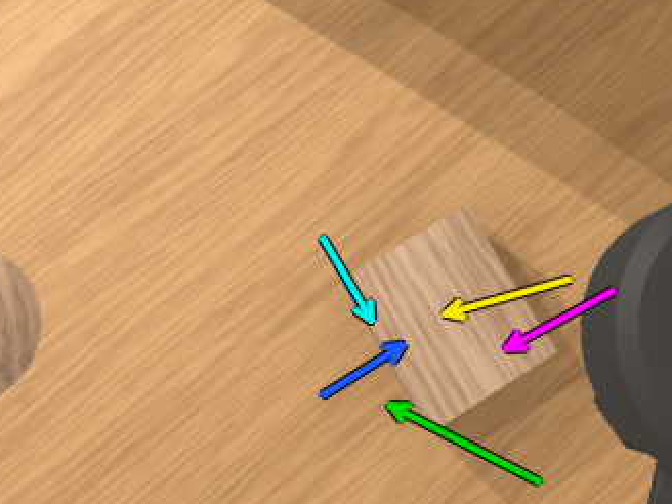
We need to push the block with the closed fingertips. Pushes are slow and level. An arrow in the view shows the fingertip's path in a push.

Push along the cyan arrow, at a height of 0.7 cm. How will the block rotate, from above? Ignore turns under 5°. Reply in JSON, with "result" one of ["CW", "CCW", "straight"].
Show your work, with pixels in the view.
The push goes from (323, 238) to (371, 320).
In the view, it goes mostly down.
The center of mass is at (445, 317).
The push's line passes left of the center of mass.
Pushing down, left of the center of mass, turns it counterclockwise.
Answer: {"result": "CCW"}
